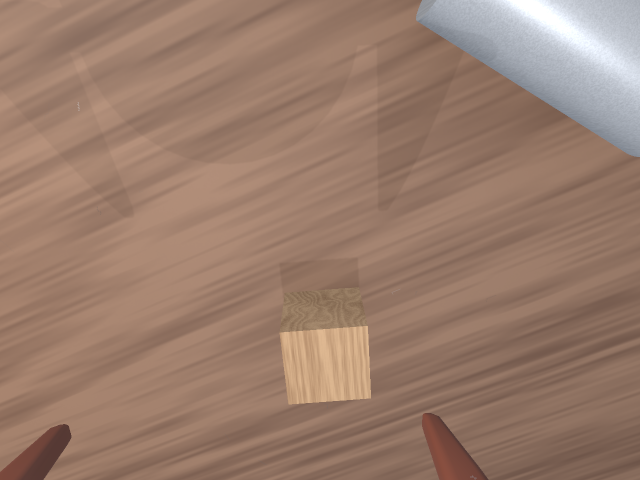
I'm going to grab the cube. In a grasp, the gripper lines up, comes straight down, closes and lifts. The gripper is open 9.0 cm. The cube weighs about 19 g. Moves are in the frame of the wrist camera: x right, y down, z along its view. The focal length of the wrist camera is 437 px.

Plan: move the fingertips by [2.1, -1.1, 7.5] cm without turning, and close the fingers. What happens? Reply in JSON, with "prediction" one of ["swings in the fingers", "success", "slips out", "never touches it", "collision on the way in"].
{"prediction": "success"}
